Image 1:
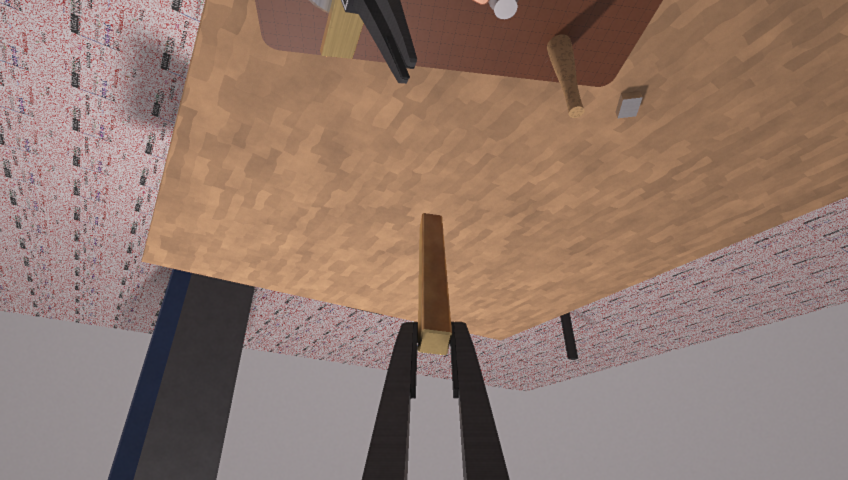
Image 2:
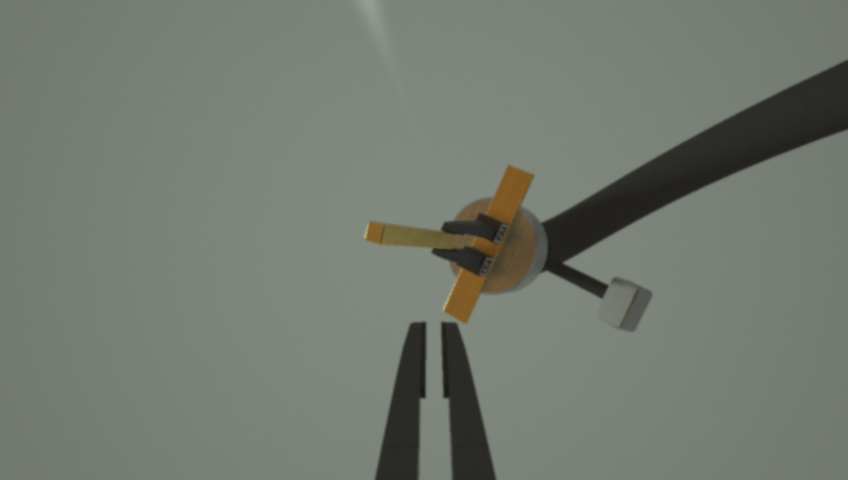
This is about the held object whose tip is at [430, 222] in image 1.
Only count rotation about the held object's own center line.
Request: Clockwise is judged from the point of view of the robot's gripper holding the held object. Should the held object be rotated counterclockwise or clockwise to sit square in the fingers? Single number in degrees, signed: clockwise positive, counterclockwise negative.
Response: -10.1
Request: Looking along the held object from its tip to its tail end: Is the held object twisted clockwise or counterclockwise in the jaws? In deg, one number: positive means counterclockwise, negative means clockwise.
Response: 10.1
